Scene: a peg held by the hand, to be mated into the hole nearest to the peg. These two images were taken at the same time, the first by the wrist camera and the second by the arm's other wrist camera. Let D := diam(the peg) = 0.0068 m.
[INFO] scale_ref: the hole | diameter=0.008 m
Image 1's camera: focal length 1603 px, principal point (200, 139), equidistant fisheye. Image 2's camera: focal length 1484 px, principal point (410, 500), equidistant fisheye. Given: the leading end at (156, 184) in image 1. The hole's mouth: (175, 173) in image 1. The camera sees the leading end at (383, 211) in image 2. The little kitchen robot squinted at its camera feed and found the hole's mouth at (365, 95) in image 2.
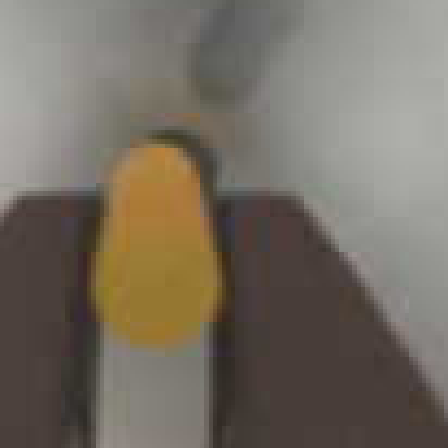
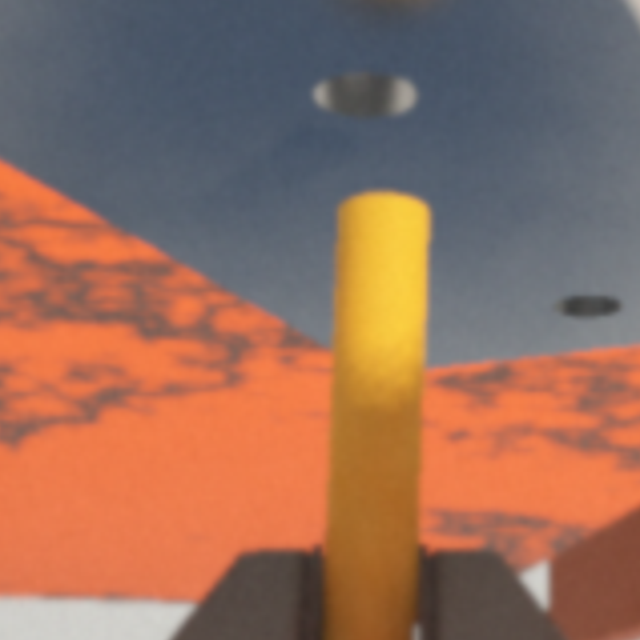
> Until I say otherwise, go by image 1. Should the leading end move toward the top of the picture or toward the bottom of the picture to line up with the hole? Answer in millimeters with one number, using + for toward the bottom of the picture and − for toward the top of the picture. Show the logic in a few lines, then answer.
Leading end at (156, 184), hole at (175, 173)
Gap along the axis ≈ 9.8 mm
Pushed straight in, it lands at (158, 171)
Its miss has a component of 1.8 px toward the top of the picture
Scale that way ≈ 11.01 px/mm
Offset = 1.8 / 11.01 = 0.2 mm
Final answer: 0.2
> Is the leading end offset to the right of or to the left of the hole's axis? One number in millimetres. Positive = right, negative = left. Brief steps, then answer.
Leading end at (156, 184), hole at (175, 173)
Gap along the axis ≈ 9.8 mm
Pushed straight in, it lands at (158, 171)
Its miss has a component of 16.5 px left
Scale that way ≈ 11.08 px/mm
Offset = 16.5 / 11.08 = 1.5 mm
Final answer: -1.5
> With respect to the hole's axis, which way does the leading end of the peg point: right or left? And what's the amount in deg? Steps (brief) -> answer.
Leading end at (156, 184)
30 mm back along its center line: (156, 236)
If it were straight, that would be at (146, 237)
The difference has a component of 10.1 px right
At about 15.25 px/mm, that's 10.1 / 15.25 = 0.7 mm
Its rear end leans asin(0.7 / 30) = 1° that way, so its leading end points left
Final answer: 1° left
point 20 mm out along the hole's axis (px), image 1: (172, 201)
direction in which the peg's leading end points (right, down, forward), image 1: [-0.03, -0.09, 1.00]
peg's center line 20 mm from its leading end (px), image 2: (374, 466)
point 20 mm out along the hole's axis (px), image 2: (362, 336)
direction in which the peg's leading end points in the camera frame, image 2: [0.03, -0.98, 0.19]
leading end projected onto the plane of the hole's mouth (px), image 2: (384, 96)
